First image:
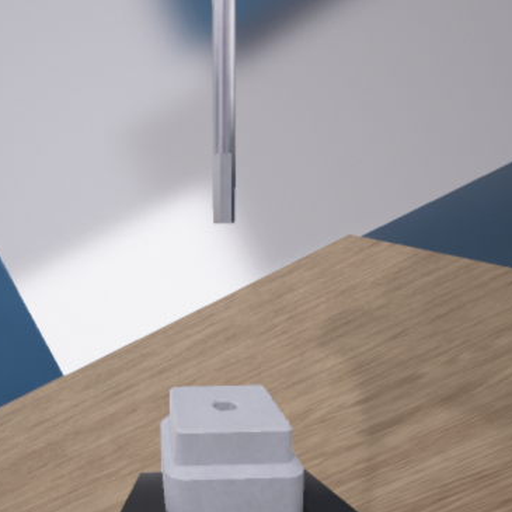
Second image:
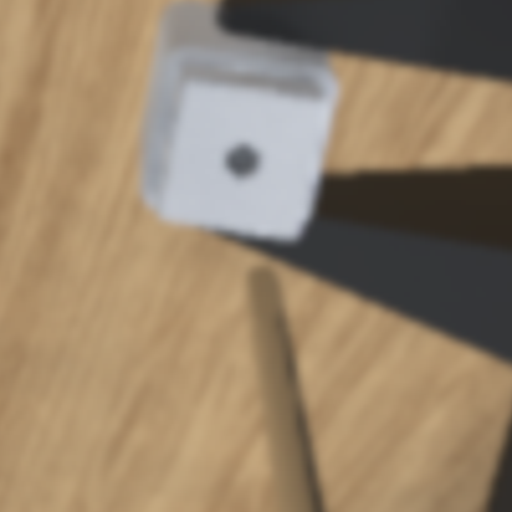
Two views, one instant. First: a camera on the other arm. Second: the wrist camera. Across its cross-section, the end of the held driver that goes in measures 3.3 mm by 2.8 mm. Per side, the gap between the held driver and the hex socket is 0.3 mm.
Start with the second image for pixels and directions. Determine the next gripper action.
It's lined up and straight, so push it straight in.
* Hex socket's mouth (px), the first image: [225, 404]
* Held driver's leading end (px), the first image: [224, 223]
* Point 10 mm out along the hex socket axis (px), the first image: [225, 339]
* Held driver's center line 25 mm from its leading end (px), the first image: [223, 47]
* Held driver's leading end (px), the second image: [261, 279]
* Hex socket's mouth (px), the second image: [242, 161]
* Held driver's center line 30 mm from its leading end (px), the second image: [292, 462]
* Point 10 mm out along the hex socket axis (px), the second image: [249, 200]
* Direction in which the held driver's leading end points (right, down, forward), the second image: [0.01, -0.42, 0.91]
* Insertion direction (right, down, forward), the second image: [0.01, -0.42, 0.91]
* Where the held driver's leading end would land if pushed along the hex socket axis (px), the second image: [241, 162]
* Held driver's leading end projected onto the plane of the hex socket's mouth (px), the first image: [224, 404]
